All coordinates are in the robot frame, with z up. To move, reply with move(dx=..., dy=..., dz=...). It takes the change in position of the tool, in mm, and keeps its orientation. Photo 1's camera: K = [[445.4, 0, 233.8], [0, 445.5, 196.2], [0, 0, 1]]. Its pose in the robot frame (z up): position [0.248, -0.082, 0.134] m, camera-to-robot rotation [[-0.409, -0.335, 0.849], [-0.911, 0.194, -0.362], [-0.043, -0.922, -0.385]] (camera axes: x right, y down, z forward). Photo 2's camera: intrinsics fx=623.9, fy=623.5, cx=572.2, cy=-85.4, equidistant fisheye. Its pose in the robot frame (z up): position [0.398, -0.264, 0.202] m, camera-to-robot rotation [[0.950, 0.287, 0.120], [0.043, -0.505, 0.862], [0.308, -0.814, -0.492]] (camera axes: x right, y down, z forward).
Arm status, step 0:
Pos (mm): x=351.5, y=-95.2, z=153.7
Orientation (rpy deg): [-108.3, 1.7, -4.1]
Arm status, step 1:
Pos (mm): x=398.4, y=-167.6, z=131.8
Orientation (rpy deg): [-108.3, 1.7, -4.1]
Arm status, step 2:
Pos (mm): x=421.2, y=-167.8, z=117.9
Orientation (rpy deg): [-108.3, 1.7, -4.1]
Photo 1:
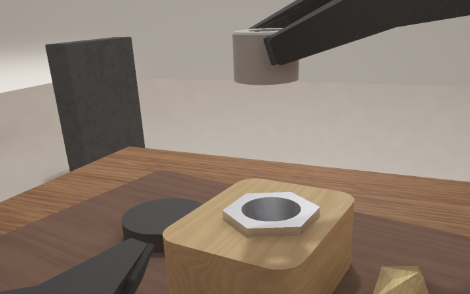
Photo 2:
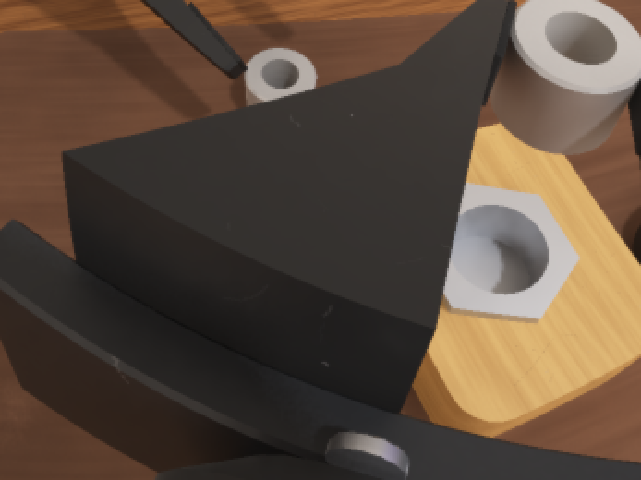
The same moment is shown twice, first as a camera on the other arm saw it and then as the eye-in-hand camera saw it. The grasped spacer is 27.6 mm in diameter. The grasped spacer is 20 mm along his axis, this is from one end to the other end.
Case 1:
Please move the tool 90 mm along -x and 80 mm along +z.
move(dx=-90.0, dy=0.0, dz=80.0)

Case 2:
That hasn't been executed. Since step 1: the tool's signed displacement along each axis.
x=22.8, y=-0.2, z=-13.9

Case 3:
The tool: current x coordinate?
421.2

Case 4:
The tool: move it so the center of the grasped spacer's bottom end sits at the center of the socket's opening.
move(dx=2.9, dy=-3.1, dz=-62.5)

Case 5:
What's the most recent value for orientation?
[-108.3, 1.7, -4.1]
